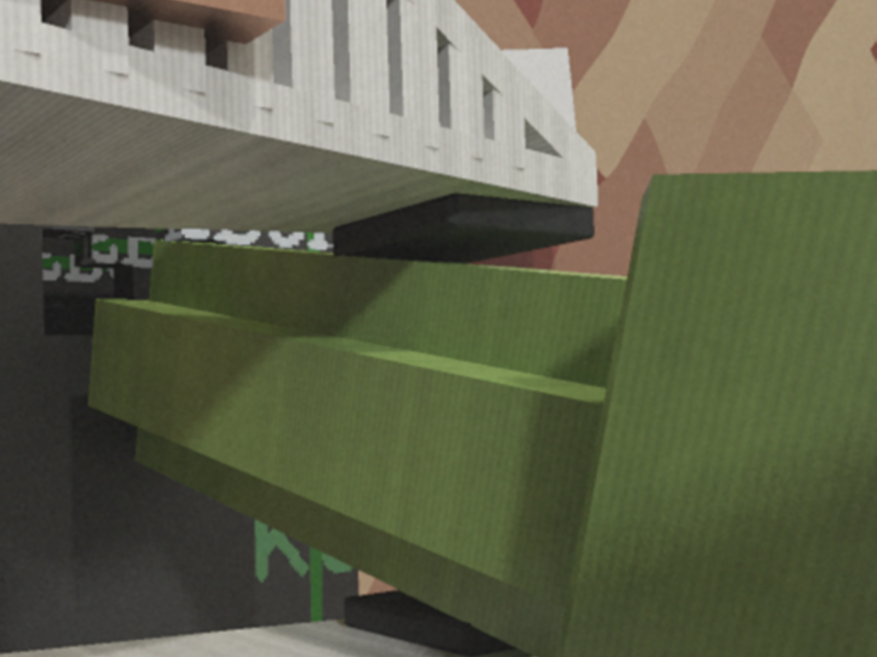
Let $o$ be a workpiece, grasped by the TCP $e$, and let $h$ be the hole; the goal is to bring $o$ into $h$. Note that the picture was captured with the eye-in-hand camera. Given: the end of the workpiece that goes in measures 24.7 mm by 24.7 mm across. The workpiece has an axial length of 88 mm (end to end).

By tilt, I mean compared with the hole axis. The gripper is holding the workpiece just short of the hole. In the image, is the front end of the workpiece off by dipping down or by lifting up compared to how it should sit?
up
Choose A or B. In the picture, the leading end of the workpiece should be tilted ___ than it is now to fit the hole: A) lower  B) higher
A
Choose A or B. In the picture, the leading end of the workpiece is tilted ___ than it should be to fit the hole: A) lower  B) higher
B
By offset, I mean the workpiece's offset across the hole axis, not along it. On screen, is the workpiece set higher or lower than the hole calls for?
lower
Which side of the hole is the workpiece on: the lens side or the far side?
the far side
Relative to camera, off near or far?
Far
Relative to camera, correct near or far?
Near
